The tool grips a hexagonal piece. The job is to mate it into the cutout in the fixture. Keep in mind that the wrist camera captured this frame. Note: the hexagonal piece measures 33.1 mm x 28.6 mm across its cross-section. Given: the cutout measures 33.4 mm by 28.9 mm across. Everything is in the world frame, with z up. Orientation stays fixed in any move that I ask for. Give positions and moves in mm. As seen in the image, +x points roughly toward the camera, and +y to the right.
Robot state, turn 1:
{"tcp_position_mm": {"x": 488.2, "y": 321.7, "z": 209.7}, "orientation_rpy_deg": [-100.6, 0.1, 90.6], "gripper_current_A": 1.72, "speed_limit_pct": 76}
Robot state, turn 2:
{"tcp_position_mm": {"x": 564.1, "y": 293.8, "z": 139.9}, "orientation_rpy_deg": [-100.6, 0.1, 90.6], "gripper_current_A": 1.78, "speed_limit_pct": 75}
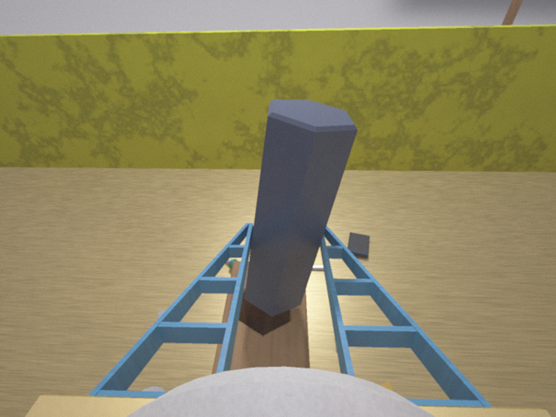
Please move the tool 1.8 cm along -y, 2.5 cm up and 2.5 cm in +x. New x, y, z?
{"x": 589.1, "y": 275.8, "z": 164.9}

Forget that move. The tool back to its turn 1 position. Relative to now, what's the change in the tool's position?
{"x": -75.9, "y": 27.9, "z": 69.8}

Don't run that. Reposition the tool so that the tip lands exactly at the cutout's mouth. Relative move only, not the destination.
{"x": 0.3, "y": -4.9, "z": -15.1}

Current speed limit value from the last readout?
75%
